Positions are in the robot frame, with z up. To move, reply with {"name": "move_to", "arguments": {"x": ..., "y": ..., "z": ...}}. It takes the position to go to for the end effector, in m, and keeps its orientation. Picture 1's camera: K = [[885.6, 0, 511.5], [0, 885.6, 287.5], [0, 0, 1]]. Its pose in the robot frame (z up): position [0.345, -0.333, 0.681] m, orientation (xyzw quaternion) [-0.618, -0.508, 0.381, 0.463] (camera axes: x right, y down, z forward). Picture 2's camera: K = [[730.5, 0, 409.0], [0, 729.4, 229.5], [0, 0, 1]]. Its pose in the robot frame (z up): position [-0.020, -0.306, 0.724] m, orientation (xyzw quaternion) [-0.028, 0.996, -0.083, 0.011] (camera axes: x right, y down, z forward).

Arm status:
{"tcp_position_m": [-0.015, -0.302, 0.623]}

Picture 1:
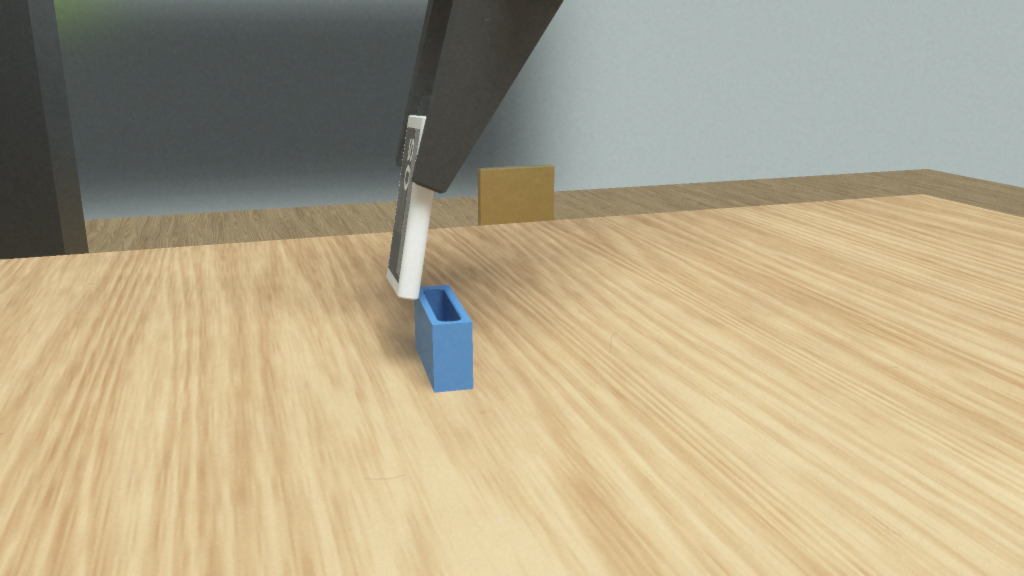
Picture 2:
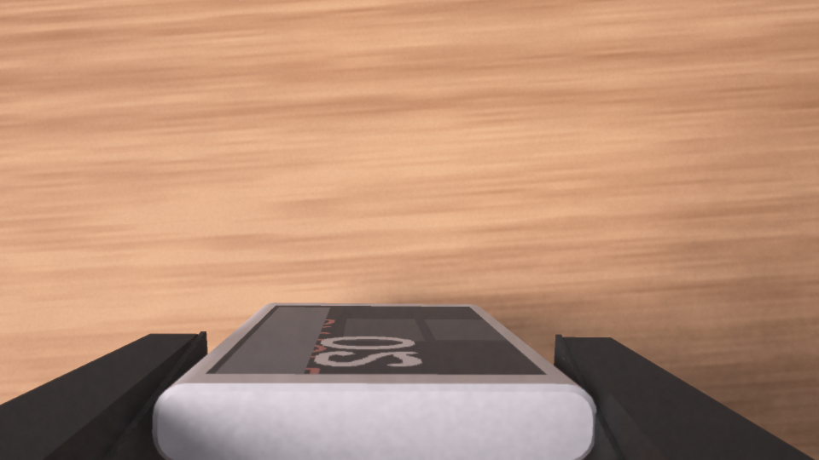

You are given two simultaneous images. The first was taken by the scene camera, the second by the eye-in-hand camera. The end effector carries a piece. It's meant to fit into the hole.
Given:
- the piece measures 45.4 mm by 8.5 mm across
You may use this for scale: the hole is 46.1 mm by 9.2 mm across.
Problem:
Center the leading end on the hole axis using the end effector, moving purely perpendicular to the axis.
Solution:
{"name": "move_to", "arguments": {"x": -0.002, "y": -0.287, "z": 0.623}}
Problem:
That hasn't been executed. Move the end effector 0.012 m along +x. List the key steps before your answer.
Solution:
Now at [-0.015, -0.302, 0.623]
Move by [0.012, 0.000, 0.000]
x: -0.015 + 0.012 = -0.003
y: -0.302 + 0.000 = -0.302
z: 0.623 + 0.000 = 0.623
Final answer: {"name": "move_to", "arguments": {"x": -0.003, "y": -0.302, "z": 0.623}}
